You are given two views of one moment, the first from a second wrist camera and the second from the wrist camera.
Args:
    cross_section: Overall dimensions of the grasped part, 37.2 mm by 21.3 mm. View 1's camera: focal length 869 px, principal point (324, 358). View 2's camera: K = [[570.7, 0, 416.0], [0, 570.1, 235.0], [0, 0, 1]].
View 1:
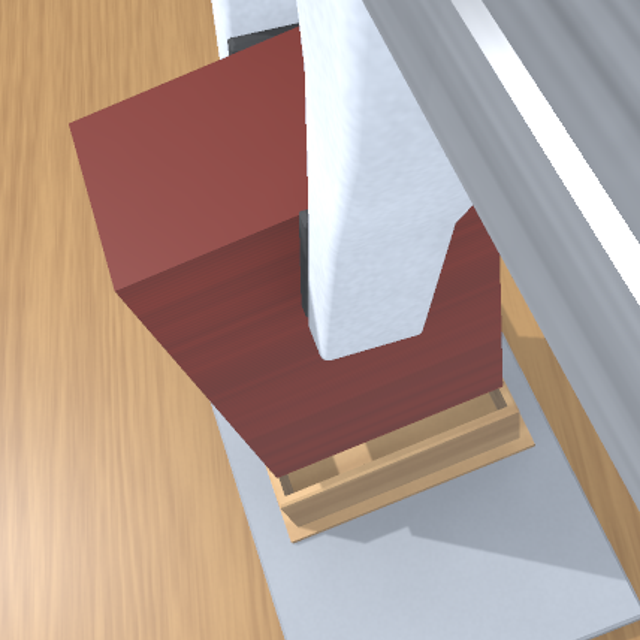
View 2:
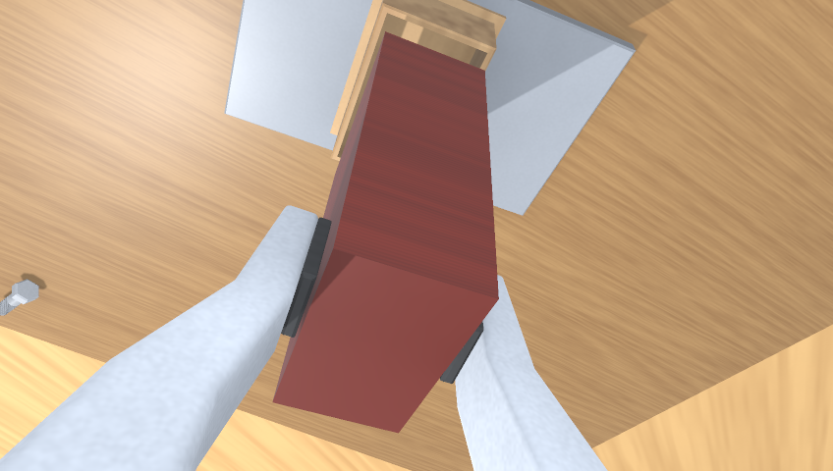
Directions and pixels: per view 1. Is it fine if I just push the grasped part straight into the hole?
Yes. It's lined up and straight, so slide it straight in.
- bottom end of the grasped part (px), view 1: (365, 373)
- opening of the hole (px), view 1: (371, 391)
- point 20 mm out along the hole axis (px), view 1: (351, 340)
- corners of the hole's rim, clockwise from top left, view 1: (245, 378), (452, 293), (507, 406), (285, 496)
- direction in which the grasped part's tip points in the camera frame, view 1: [0.19, 0.40, 0.90]
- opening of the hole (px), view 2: (406, 108)
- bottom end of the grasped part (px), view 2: (404, 126)
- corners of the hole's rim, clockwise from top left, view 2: (387, 12), (487, 53), (422, 185), (337, 156)
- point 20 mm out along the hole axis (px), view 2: (399, 159)
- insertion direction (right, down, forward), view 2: [0.06, -0.68, 0.73]
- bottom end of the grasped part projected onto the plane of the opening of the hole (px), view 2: (406, 108)
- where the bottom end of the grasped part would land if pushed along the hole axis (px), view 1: (372, 391)
